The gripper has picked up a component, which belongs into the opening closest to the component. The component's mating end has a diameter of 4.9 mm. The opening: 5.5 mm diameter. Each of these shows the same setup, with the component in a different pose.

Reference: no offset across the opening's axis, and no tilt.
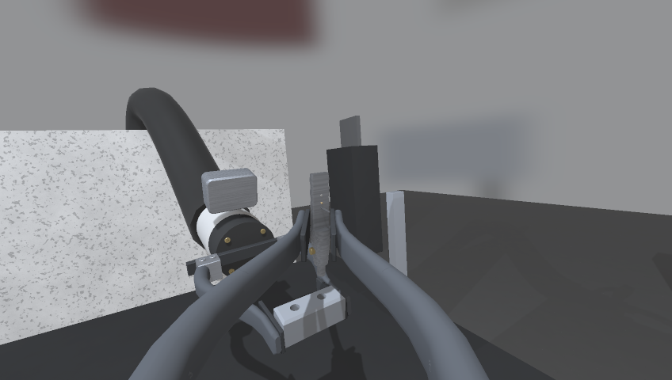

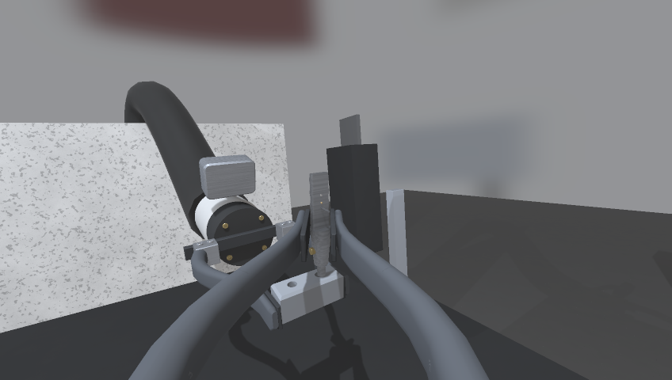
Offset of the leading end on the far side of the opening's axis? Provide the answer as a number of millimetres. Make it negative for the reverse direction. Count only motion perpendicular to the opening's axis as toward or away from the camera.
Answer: -2.0
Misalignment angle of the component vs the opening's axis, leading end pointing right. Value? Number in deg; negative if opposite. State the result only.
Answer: 0.3
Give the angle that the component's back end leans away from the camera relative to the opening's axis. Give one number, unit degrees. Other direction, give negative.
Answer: 0.3
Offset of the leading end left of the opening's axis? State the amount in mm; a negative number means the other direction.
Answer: -1.2
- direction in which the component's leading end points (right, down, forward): [0.01, 0.97, 0.25]
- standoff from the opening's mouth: 1.1 mm

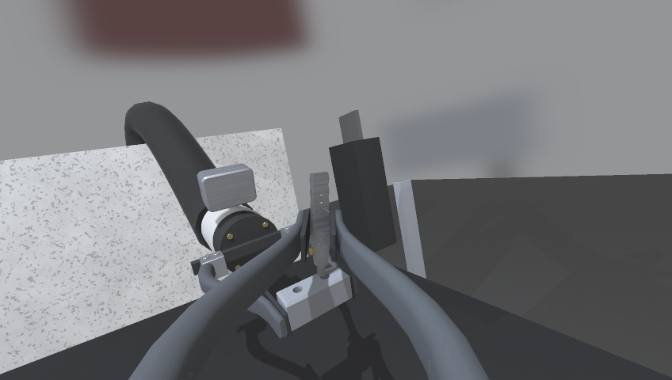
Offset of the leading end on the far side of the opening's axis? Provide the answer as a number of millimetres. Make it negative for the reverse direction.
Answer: 2.0
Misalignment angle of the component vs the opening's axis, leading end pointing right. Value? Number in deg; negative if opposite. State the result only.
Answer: -6.8
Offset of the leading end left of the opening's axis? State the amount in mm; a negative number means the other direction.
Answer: 2.0
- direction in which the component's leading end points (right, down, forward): [0.00, 0.97, 0.25]
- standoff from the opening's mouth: 0.4 mm

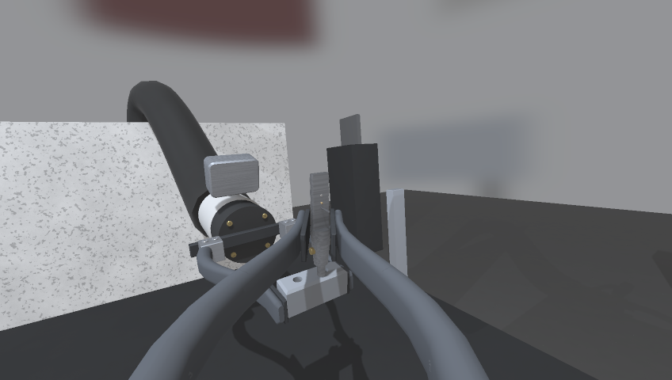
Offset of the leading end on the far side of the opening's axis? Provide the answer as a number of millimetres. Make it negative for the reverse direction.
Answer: -5.5
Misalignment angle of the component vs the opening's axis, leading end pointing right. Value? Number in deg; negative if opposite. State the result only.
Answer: 0.0
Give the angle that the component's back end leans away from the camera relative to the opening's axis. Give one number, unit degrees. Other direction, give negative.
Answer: 0.0
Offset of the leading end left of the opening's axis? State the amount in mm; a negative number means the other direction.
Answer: 1.6
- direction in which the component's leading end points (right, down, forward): [0.00, 0.97, 0.25]
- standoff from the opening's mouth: 0.7 mm
